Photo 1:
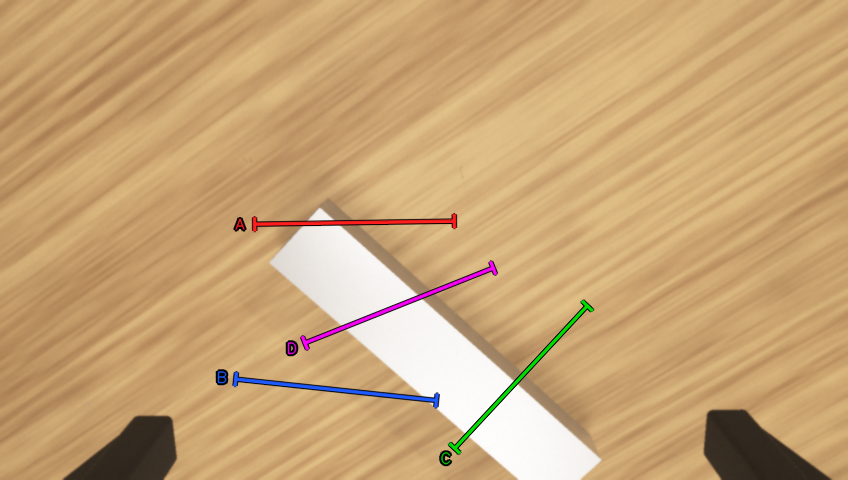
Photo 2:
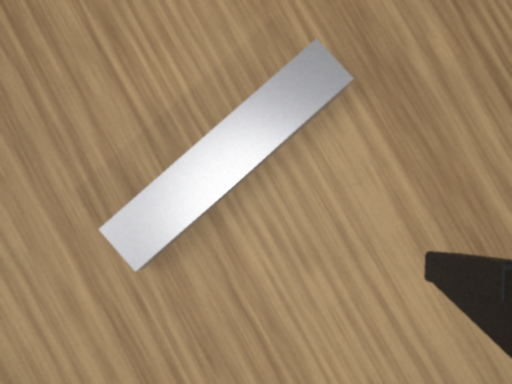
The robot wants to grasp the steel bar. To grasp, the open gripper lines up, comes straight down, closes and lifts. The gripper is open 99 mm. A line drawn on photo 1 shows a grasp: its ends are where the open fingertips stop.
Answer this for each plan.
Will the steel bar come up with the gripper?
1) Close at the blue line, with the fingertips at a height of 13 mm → No.
